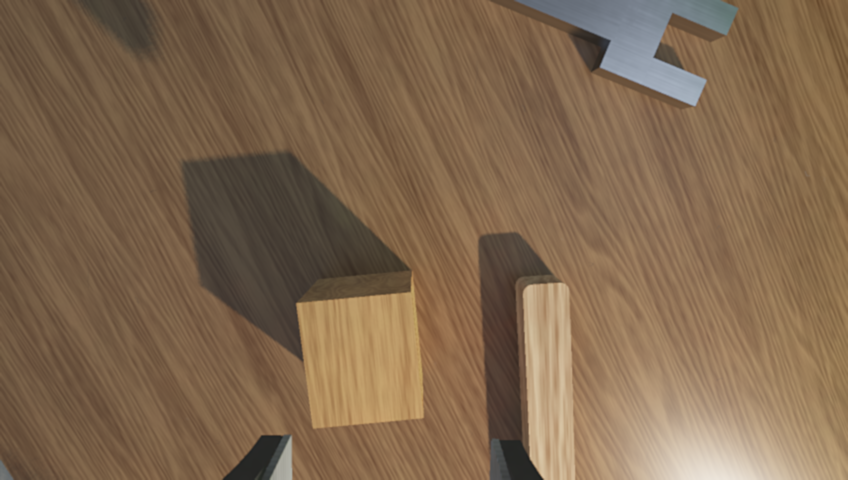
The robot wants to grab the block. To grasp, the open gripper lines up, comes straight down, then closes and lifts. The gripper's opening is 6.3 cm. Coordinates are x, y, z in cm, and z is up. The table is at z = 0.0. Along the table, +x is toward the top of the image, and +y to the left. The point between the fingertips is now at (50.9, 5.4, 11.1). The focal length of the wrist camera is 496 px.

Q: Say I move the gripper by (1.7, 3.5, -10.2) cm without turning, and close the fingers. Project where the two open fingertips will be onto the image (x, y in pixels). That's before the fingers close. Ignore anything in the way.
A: (272, 312) and (394, 315)

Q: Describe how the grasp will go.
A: A finger hits the block on the way in.
